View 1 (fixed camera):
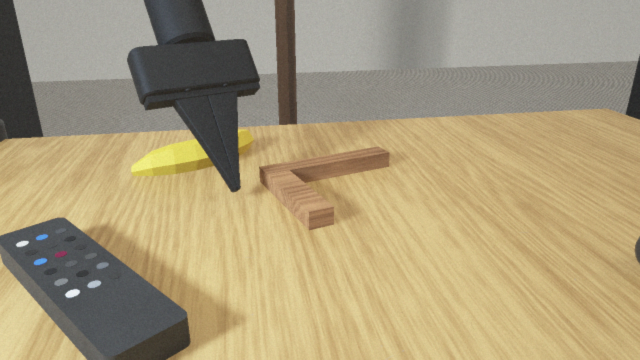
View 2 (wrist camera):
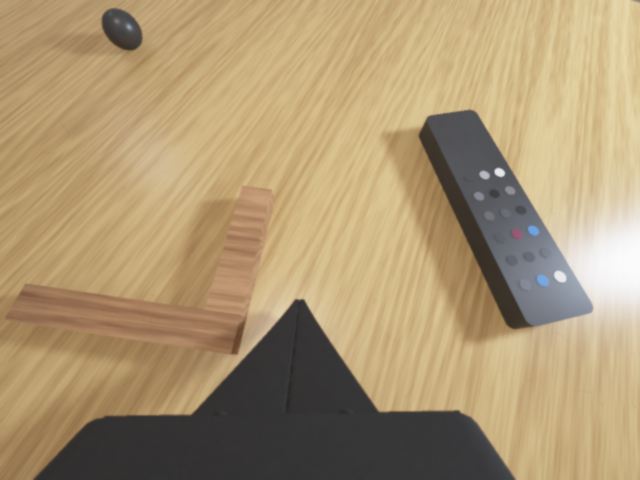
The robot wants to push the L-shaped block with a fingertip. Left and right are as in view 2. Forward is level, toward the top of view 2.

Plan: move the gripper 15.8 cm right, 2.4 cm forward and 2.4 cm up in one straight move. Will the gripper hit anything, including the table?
No

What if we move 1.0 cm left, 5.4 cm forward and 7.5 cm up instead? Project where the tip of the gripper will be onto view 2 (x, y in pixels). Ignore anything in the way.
(272, 148)
